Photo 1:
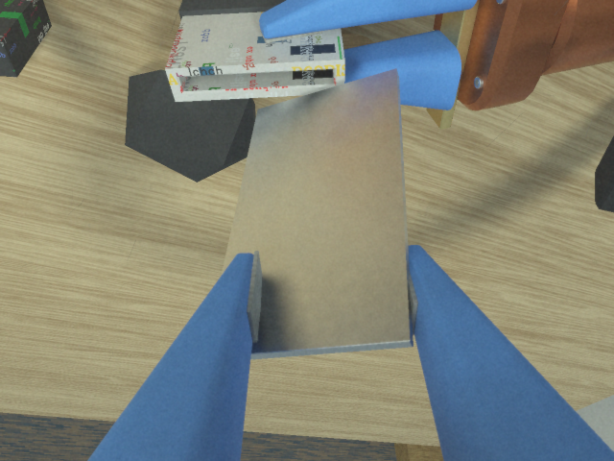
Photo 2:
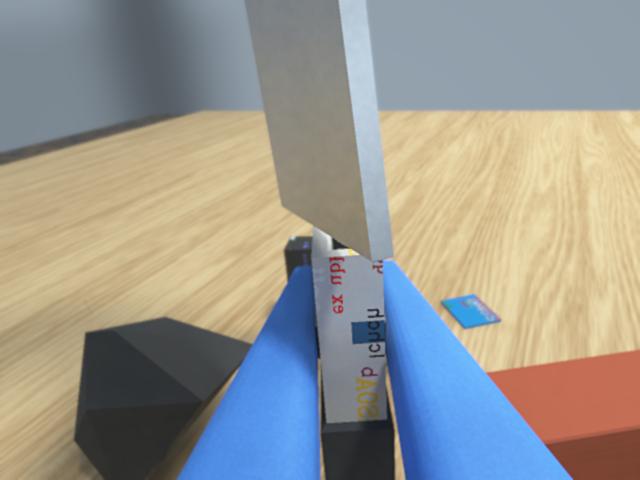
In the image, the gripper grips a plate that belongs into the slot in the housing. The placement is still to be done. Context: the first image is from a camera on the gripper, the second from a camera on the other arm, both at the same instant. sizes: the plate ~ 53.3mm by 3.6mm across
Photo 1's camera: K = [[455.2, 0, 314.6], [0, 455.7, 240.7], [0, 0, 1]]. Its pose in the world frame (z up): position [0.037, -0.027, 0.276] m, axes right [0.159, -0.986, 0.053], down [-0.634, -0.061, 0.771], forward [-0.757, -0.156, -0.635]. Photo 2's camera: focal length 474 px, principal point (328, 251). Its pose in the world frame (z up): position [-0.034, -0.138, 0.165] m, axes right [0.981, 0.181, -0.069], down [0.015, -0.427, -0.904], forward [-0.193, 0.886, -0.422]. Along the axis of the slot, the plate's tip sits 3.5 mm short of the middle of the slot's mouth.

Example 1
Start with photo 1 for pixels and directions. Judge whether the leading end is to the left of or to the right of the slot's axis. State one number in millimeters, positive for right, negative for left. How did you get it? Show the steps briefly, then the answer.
Leading end at (325, 93), slot at (257, 81)
Gap along the axis ≈ 3.5 mm
Pushed straight in, it lands at (324, 88)
Its miss has a component of 67.4 px right
Scale that way ≈ 2.76 px/mm
Offset = 67.4 / 2.76 = 24.4 mm
So: 24.4

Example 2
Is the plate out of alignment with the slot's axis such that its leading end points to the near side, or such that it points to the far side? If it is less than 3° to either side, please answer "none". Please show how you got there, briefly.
If it were straight, the plate would be seen about 33° from end-on
It's seen about 37° from end-on
Its back end leans 37 - 33 = 4° to the far side, so its leading end points to the near side
So: Near side

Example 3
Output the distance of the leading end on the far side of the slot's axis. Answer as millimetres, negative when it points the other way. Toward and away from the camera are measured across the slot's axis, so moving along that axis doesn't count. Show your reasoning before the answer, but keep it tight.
Photo 1: leading end at (325, 93), slot at (257, 81)
Photo 2: leading end at (323, 225), slot at (340, 203)
Let g be the gap along the axis, d the offset away from photo 1's camera, and s the offset to the right in photo 1
s ≈ 24.4 mm
In photo 1 it looks 0.8 mm out along the axis: 0.52 g + 0.84 d - 0.11 s = 0.8
In photo 2 it looks -4.2 mm out along the axis: 0.95 g + 0.02 d - 0.31 s = -4.2
Solving: g = 3.5 mm, d = 2.0 mm
So: 2.0

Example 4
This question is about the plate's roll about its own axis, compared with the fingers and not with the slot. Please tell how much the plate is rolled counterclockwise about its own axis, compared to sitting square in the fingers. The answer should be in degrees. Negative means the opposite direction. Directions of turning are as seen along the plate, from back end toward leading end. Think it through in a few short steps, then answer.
Across its leading end, its midline runs from (260, 112) to (397, 72)
Square in the fingers, that would run from (252, 92) to (399, 94)
So it's rolled about 20° counterclockwise
So: 20

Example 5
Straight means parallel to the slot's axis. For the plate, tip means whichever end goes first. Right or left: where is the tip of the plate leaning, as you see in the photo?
right

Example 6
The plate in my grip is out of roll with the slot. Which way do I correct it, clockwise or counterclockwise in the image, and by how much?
Clockwise, by 20°.

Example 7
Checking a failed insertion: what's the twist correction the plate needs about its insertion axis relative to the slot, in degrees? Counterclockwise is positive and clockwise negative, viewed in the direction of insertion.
-20°
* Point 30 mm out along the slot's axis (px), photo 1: (252, 133)
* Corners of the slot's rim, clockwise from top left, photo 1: (178, 78), (334, 69), (334, 84), (182, 92)
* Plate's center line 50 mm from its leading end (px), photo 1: (315, 199)
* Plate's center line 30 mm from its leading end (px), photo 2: (298, 64)
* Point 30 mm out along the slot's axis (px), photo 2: (332, 74)
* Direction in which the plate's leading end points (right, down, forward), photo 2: [0.15, 0.94, 0.30]
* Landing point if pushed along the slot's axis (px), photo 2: (324, 242)

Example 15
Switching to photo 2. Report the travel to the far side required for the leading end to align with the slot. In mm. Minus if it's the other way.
24.2
